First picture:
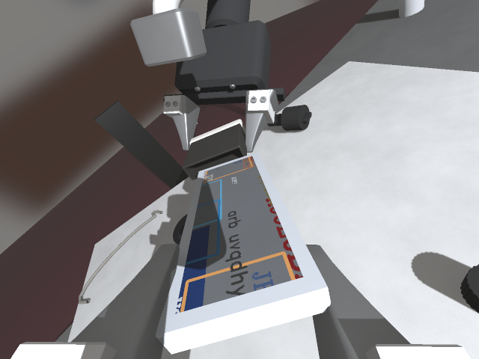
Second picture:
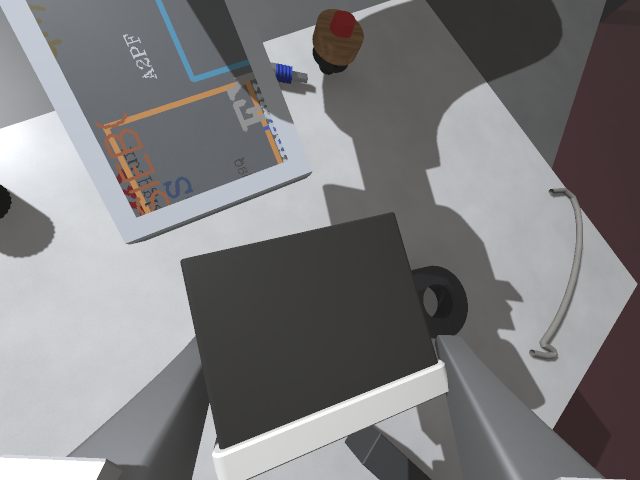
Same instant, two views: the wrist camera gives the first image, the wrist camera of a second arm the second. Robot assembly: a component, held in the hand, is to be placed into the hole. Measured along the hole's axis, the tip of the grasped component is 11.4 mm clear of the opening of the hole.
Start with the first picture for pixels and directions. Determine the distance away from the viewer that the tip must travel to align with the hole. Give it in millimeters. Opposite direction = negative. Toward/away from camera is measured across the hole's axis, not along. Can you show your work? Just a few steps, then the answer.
The first picture: tip at (229, 166), hole at (214, 164)
The second picture: tip at (227, 208), hole at (293, 238)
Let g be the gap along the axis, d the offset away from the first picture's camera, and s the offset to the right in the first picture
s ≈ 12.5 mm
In the first picture it looks -0.2 mm out along the axis: 0.6 g + 0.8 d - 0.05 s = -0.2
In the second picture it looks 11.6 mm out along the axis: 0.99 g - 0.11 d - 0.05 s = 11.6
Solving: g = 11.5 mm, d = -8.1 mm
Final answer: 8.1
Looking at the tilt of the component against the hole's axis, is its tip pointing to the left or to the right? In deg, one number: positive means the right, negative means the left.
-2
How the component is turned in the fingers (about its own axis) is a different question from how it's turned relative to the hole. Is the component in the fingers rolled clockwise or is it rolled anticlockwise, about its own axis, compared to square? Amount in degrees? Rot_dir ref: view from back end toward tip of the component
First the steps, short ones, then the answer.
Across its tip, its midline runs from (202, 176) to (258, 157)
Square in the fingers, that would run from (199, 167) to (259, 166)
So it's rolled about 18° anticlockwise
Final answer: anticlockwise, 18°
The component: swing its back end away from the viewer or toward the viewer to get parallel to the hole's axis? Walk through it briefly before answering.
Tip at (229, 166)
50 mm back along its center line: (233, 199)
If it were straight, that would be at (226, 218)
The difference has a component of 16.5 px toward the viewer
At about 1.18 px/mm, that's 16.5 / 1.18 = 14.0 mm
Its back end leans asin(14.0 / 50) = 16° that way, so its tip points away from the viewer
Final answer: away
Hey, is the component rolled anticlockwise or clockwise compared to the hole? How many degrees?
clockwise, 6°
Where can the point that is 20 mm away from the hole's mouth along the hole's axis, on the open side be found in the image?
(211, 180)
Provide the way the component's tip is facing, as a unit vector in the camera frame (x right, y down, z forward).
[-0.08, -0.42, 0.91]
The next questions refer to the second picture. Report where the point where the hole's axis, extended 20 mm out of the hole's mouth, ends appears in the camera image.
(276, 167)
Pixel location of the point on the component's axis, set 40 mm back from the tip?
(154, 47)
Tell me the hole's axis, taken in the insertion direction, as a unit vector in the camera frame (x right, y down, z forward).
[0.25, 0.96, -0.09]
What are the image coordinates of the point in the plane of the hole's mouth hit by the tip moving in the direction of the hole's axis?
(237, 250)
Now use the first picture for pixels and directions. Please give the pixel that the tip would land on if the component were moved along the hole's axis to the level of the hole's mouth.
(230, 158)
